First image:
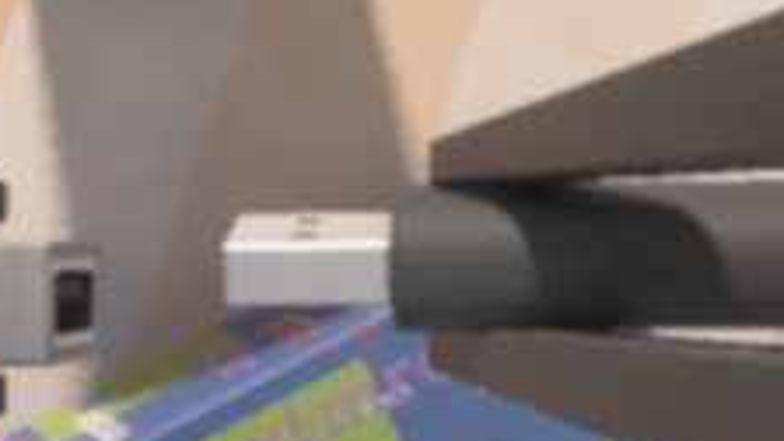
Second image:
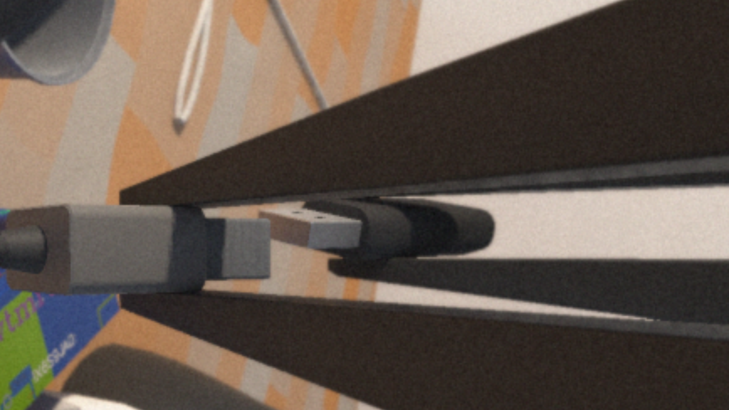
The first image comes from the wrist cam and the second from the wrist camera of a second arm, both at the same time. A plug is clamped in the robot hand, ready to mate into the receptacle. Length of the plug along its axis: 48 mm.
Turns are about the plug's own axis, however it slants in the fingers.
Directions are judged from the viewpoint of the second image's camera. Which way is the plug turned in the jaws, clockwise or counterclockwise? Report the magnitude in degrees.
clockwise, 12°
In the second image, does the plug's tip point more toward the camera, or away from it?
toward
